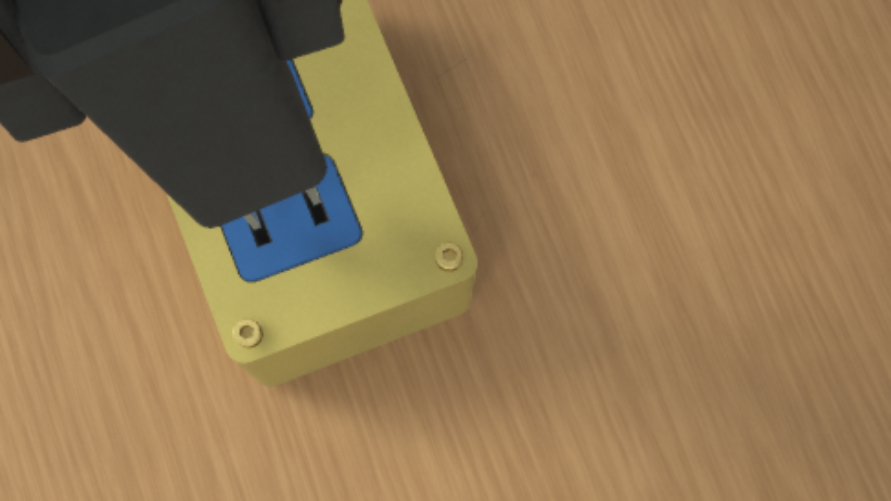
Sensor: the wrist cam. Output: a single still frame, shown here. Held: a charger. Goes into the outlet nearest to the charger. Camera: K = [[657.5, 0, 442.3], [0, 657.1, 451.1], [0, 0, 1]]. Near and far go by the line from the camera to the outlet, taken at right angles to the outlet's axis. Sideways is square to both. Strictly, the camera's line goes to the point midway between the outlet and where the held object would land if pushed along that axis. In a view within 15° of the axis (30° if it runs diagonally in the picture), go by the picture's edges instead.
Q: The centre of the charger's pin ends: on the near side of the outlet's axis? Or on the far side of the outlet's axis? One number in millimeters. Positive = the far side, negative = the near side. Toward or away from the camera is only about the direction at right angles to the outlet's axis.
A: -1.2

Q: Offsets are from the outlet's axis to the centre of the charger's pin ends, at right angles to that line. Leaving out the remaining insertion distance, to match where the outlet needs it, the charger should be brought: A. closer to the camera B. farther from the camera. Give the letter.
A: B

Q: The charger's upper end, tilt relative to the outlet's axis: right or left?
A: left

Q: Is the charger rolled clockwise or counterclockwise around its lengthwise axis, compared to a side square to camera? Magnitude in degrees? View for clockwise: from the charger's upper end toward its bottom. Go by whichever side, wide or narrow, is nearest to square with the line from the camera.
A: clockwise, 14°
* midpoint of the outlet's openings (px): [287, 216]
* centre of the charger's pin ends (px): [283, 202]
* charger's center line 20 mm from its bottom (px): [243, 146]
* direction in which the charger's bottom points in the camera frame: [0.09, 0.10, 0.99]
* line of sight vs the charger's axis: 32°
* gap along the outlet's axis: 7.7 mm
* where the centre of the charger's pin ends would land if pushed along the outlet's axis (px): [291, 221]
